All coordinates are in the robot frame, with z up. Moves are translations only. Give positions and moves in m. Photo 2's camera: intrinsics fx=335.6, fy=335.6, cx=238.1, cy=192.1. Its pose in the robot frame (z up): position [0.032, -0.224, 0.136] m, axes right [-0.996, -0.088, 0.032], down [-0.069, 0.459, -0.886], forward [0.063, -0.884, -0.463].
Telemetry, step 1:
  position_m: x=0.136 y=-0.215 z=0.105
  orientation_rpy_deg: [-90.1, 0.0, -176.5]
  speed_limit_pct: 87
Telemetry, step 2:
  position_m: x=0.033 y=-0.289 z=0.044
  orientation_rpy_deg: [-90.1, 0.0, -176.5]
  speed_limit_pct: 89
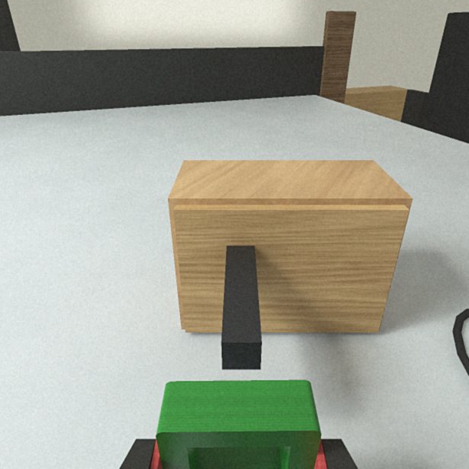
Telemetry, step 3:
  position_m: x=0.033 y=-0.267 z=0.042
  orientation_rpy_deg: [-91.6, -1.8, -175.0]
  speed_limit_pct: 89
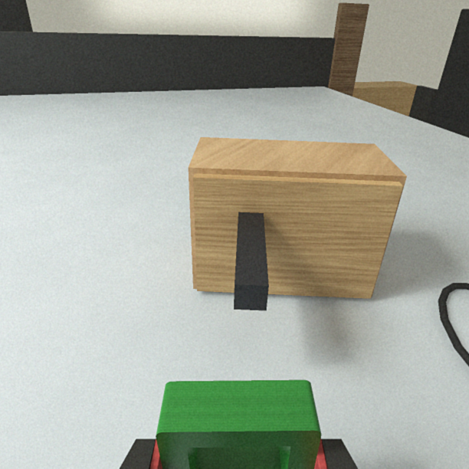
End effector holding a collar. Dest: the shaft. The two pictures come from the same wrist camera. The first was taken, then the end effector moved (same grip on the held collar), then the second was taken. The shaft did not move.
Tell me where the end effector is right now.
x=0.033 y=-0.267 z=0.042
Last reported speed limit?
89%
